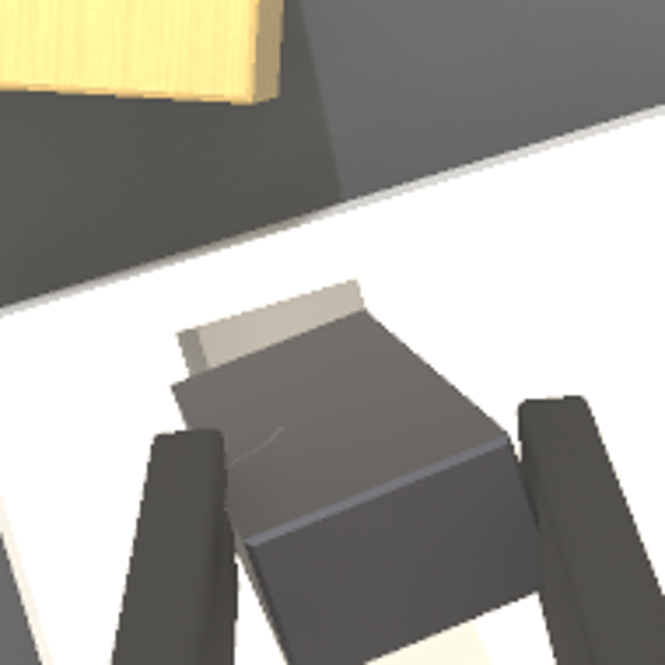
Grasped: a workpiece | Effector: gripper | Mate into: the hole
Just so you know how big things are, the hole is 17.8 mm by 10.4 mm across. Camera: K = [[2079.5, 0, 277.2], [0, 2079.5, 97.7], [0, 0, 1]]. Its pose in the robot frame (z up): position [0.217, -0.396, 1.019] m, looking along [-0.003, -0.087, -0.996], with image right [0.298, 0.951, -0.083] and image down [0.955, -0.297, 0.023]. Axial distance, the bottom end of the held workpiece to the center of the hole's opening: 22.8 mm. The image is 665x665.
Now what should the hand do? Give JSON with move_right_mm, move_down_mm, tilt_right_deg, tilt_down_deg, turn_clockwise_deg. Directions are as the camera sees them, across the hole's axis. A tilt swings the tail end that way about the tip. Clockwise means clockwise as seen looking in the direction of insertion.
{"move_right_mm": -2.2, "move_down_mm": 0.0, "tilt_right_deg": -13, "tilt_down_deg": -2, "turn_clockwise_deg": 3}

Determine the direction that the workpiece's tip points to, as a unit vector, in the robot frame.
[-0.10, -0.20, -0.97]

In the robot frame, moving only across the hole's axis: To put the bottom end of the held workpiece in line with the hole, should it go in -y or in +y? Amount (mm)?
2 mm -y

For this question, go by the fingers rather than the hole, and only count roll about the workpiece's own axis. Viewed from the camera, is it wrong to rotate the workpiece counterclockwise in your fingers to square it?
Yes

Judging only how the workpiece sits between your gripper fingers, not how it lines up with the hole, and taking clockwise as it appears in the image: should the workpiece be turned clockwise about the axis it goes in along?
Yes

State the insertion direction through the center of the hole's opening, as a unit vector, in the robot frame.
[0.00, 0.00, -1.00]

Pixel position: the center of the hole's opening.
x=282, y=358

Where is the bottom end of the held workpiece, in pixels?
x=286, y=400

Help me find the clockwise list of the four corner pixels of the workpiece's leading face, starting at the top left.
x=175, y=386, x=360, y=314, x=396, y=414, x=213, y=487

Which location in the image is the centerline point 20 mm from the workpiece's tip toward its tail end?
x=327, y=456

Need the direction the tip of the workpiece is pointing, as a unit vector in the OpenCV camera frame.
[-0.14, -0.06, 0.99]

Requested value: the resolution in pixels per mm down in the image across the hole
10.7

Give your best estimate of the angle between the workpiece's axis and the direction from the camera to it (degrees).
14

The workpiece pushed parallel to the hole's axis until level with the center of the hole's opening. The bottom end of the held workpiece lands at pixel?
x=306, y=359

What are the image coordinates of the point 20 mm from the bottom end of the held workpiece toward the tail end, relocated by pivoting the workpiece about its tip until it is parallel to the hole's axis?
x=265, y=447
